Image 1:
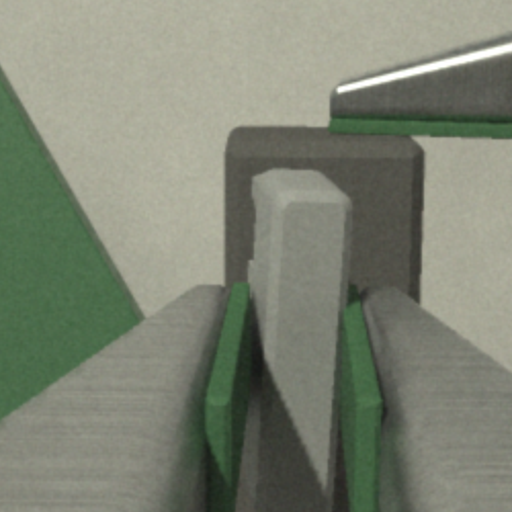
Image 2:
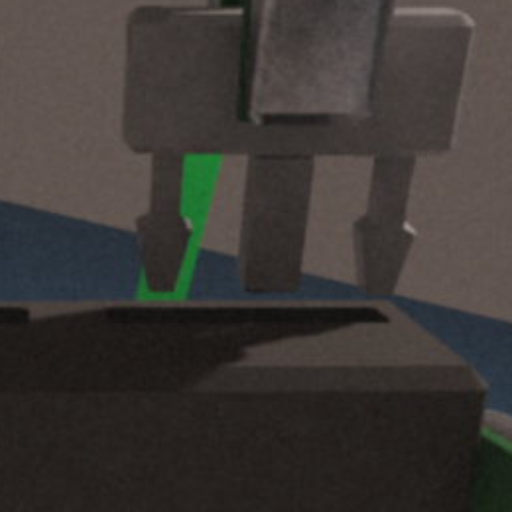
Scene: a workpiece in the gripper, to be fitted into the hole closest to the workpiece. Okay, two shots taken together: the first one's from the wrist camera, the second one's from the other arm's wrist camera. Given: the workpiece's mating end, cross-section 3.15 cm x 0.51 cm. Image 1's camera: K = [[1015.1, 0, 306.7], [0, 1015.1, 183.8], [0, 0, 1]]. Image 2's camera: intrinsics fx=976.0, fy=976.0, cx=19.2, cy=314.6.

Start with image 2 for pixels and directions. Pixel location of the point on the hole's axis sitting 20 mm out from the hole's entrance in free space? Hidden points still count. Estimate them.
(258, 143)

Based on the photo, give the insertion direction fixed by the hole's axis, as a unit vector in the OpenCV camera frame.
[0.00, 0.95, 0.30]

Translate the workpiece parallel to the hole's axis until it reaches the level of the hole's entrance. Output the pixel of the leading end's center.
(264, 309)

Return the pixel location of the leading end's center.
(266, 285)

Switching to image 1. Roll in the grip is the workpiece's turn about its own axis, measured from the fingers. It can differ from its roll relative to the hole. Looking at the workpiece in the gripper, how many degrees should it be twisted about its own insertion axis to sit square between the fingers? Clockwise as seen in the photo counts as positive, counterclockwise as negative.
-3°

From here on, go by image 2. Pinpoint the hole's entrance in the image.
(245, 314)

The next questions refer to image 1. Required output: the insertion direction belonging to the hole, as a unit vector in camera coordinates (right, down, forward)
[-0.05, -0.17, 0.98]

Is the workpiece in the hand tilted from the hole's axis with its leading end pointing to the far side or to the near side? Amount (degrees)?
Near side, 1°

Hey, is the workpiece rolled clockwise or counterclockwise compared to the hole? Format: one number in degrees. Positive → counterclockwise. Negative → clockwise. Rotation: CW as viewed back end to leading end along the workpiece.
-3

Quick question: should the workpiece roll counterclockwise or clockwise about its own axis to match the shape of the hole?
Counterclockwise

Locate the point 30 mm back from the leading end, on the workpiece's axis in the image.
(302, 362)

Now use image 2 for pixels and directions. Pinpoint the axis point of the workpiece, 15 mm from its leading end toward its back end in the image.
(280, 162)

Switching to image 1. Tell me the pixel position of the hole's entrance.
(282, 297)

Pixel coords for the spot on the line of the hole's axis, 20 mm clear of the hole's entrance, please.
(286, 346)

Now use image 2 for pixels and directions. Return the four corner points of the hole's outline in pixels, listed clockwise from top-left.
(103, 307), (374, 306), (394, 323), (108, 323)

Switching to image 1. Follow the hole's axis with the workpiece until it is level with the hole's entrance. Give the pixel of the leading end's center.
(266, 277)

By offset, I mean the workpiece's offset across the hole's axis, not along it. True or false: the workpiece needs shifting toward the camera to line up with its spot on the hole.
False

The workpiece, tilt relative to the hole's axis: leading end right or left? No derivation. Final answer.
Left

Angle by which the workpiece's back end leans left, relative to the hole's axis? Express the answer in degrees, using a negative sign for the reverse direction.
-6

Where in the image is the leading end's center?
(266, 283)

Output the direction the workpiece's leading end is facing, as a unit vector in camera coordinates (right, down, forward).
[-0.16, -0.17, 0.97]

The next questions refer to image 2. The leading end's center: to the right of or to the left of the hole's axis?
Right

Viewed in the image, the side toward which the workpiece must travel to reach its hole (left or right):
Left

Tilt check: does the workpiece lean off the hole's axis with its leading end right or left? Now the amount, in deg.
Left, 2°

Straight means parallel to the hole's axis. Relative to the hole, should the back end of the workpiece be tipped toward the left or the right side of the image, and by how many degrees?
Toward the left side, 2 degrees
